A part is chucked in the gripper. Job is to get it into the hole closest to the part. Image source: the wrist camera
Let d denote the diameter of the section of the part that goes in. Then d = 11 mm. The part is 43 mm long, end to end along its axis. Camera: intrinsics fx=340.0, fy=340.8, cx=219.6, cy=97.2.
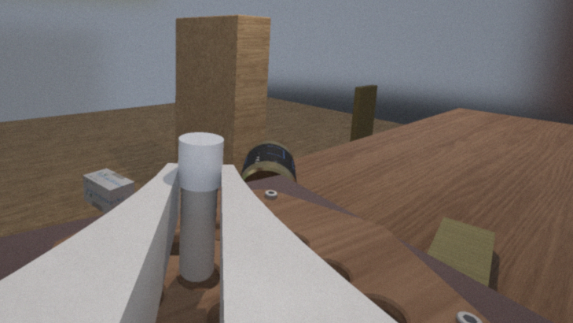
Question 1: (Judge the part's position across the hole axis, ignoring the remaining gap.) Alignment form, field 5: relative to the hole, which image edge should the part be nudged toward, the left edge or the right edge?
Right edge
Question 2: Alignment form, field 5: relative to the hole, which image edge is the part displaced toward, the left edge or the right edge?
Left edge
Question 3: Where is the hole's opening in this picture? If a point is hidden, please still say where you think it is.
(199, 274)
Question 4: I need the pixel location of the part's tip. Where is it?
(196, 271)
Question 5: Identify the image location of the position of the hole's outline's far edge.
(199, 261)
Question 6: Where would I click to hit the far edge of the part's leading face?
(196, 261)
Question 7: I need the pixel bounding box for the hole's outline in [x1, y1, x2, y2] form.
[179, 261, 219, 288]
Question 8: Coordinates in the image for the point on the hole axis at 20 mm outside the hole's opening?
(200, 215)
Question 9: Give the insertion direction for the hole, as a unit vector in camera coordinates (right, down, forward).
[-0.03, 0.99, 0.17]
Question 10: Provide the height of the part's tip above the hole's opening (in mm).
1.5
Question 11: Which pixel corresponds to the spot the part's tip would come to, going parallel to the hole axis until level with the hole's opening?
(196, 275)
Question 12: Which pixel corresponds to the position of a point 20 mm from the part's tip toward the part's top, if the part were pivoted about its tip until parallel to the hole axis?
(197, 212)
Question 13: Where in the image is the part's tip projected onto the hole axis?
(199, 270)
